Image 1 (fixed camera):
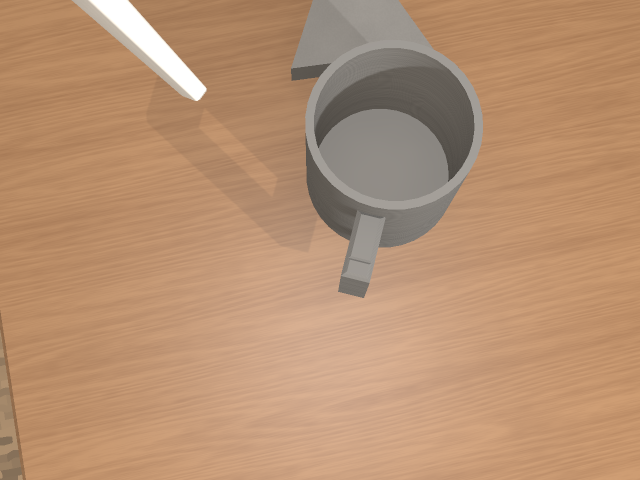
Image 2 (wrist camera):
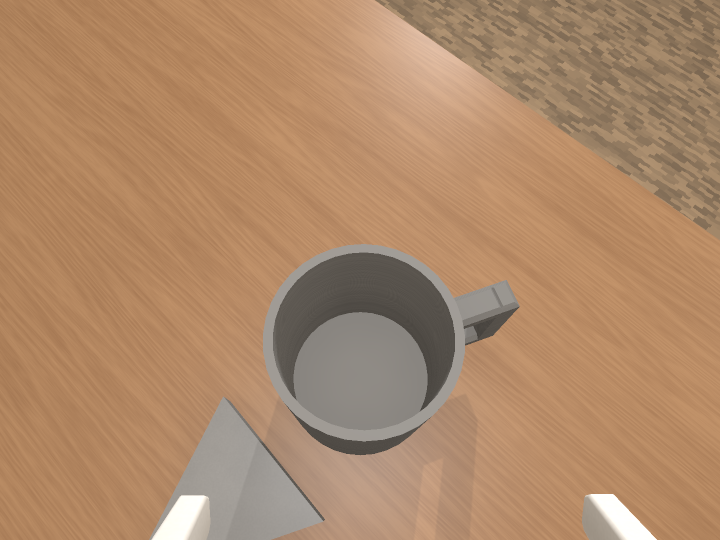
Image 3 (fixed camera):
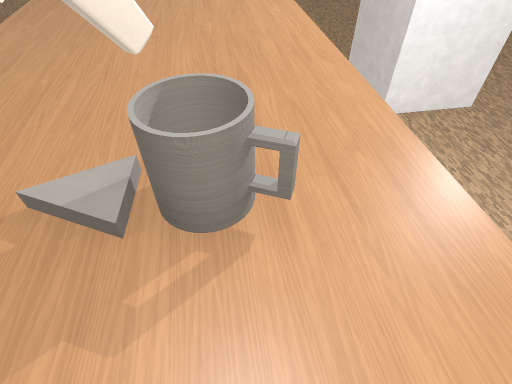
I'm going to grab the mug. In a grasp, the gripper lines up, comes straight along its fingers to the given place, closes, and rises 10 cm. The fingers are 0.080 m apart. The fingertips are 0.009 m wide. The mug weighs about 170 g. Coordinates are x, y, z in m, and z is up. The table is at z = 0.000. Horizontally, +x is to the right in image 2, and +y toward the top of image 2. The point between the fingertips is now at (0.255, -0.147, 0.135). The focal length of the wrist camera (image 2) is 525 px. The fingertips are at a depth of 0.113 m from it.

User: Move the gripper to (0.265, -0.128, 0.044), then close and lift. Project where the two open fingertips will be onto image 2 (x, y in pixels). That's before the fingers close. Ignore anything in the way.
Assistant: (298, 448) and (504, 447)

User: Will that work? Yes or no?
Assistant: No

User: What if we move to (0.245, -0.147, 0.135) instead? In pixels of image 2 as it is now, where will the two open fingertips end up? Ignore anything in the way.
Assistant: (161, 511) and (535, 509)
